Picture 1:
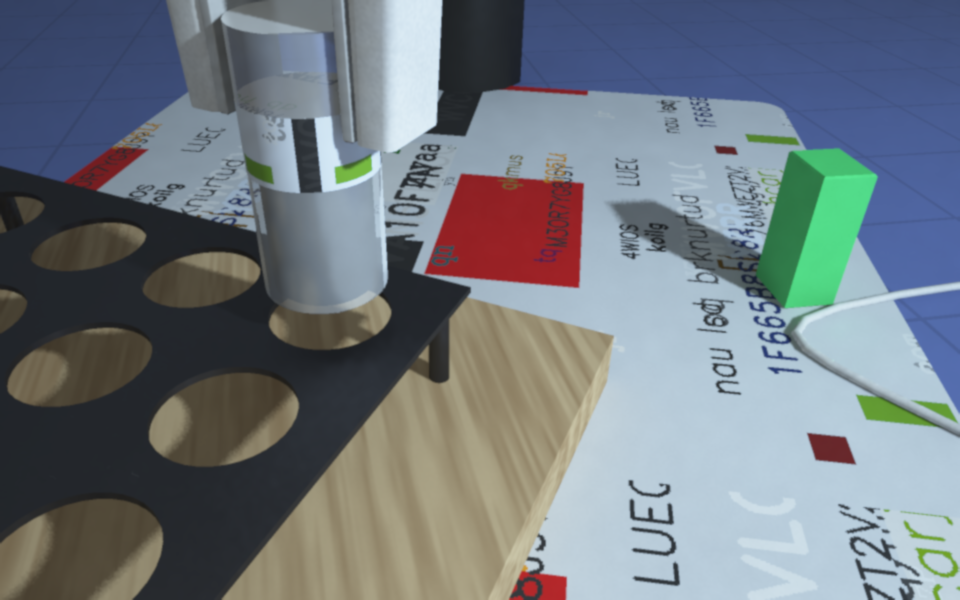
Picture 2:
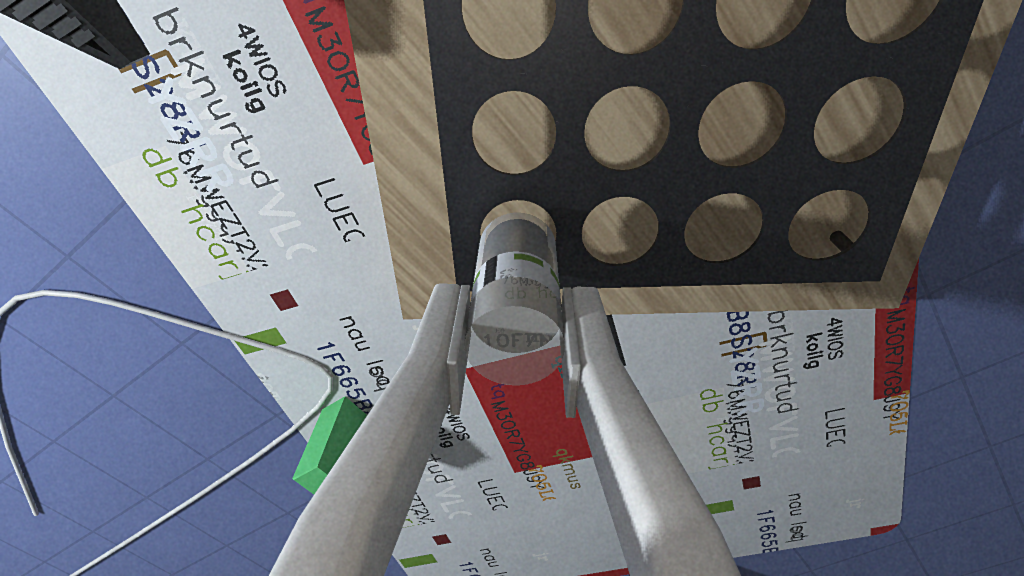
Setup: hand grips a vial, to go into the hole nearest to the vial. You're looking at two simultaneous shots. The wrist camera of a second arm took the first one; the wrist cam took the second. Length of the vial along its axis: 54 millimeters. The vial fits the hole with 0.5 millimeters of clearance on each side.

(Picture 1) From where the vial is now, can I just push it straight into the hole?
Yes. It's lined up and straight, so push it straight in.
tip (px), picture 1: [327, 283]
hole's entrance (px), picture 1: [330, 312]
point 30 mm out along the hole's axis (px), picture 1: [316, 184]
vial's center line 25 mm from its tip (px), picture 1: [315, 173]
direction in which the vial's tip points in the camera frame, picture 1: [-0.02, 0.83, 0.56]
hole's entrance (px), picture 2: [518, 235]
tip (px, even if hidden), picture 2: [517, 246]
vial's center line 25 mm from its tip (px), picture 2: [516, 286]
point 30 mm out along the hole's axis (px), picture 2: [516, 281]
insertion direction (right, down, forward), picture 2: [0.02, -0.54, 0.84]
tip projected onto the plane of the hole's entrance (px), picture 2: [518, 235]
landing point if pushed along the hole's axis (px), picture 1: [330, 312]
